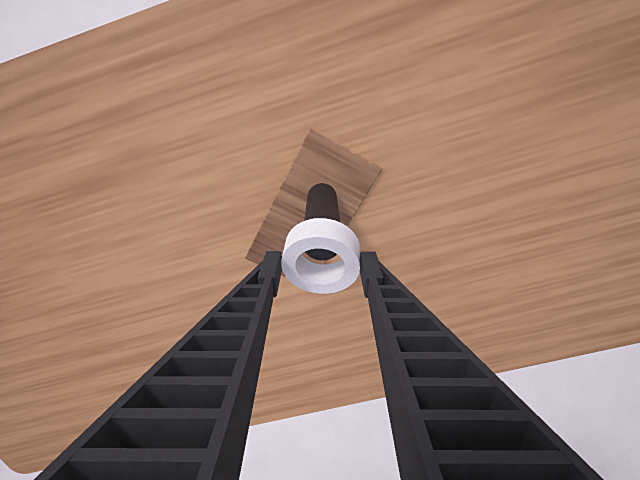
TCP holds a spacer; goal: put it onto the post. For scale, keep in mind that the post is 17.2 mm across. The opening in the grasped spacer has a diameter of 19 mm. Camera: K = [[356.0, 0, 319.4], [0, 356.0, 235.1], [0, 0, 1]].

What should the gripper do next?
Tilt the spacer's rear end 5 degrees to the right and 16 degrees nearer to the camera, pivoting on its leading end. Then guide it straight on.
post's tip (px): (322,242)
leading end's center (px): (322,247)
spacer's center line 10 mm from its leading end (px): (320,265)
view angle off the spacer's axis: 42 degrees
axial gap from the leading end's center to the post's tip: 6 mm
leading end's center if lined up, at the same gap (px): (322,248)
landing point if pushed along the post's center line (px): (322,241)
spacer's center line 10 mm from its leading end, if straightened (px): (322,258)
